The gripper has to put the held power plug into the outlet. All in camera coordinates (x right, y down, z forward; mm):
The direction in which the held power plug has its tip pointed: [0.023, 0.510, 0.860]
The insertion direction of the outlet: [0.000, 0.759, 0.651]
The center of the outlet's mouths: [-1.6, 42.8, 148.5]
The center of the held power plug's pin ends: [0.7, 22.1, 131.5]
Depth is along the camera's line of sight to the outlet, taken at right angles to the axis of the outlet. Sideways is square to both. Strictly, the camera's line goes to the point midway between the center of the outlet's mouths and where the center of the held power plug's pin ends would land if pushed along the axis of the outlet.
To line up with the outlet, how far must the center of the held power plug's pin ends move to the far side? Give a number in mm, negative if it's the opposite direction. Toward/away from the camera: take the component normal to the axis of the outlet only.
-0.6

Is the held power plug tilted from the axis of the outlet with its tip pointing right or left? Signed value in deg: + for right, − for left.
1

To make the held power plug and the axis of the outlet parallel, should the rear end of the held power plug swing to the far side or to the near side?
Far side

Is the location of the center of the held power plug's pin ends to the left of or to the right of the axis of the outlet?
Right
